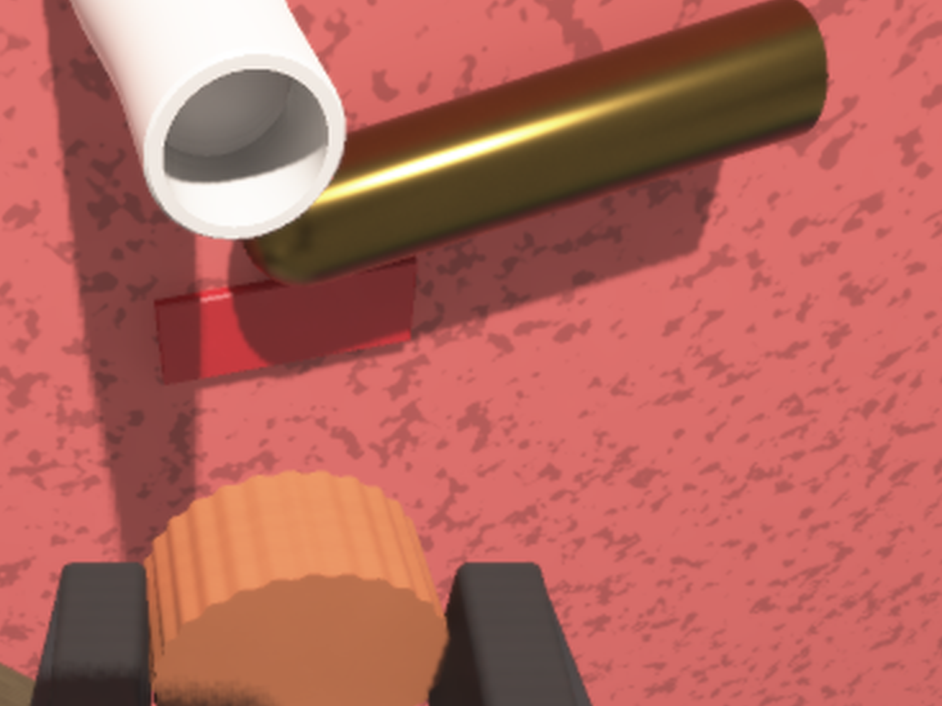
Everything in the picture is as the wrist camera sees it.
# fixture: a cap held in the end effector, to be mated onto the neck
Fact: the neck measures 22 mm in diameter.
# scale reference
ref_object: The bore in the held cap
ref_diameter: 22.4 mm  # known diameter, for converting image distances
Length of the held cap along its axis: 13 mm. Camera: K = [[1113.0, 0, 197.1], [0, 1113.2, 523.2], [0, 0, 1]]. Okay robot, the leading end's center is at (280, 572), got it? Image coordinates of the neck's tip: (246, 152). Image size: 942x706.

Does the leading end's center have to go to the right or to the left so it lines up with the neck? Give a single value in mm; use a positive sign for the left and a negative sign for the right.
-12
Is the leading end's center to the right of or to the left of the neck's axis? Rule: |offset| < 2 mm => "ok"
Left
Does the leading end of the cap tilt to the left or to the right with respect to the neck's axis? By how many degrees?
Right, 4 deg
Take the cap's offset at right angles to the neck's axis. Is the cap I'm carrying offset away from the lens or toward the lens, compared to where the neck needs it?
It's offset away from the lens.
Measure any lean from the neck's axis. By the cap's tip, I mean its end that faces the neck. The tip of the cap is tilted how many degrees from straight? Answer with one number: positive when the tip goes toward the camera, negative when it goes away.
-3°
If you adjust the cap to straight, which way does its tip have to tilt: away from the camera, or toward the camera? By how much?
Toward the camera, 3 degrees
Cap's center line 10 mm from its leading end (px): (297, 651)
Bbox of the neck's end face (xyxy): [148, 54, 342, 237]
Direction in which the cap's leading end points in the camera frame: [-0.11, -0.72, 0.69]
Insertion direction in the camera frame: [-0.19, -0.73, 0.66]
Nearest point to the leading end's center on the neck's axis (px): (343, 373)
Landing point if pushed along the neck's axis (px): (207, 344)
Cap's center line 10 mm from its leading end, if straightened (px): (306, 652)
